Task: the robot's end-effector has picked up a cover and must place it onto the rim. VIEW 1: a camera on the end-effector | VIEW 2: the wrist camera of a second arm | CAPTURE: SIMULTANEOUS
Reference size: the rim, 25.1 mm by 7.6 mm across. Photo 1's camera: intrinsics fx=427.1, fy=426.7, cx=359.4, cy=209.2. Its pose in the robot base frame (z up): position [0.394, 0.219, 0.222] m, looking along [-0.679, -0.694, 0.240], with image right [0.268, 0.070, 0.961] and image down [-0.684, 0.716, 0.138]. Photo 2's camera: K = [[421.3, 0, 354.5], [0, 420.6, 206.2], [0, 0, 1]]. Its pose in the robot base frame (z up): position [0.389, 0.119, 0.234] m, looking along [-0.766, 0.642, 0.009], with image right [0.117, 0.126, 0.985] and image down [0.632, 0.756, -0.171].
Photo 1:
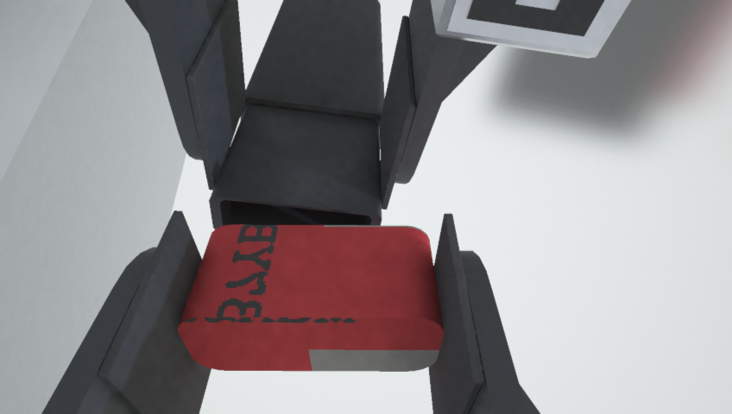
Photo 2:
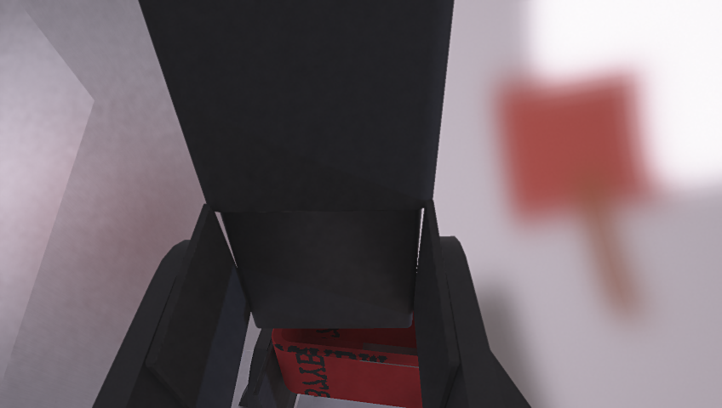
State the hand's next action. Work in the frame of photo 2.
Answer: Turn the cover 8° clockwise, as seen from its back end. Shift the cover 4.2 mm to the left. Then guide it straight on.
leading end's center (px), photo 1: [321, 254]
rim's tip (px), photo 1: [296, 223]
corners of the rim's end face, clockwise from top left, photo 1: [208, 195], [383, 214], [374, 248], [213, 231]
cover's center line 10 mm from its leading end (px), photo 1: [315, 315]
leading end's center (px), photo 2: [360, 325]
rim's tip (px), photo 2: [334, 308]
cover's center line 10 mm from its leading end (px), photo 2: [362, 357]
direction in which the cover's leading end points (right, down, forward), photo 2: [-0.05, -0.78, -0.63]
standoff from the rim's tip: 5.2 mm
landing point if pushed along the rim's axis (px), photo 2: [359, 307]
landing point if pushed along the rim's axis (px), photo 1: [324, 227]
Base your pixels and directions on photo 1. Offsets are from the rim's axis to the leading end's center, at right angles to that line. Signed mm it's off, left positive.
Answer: -4.2 mm
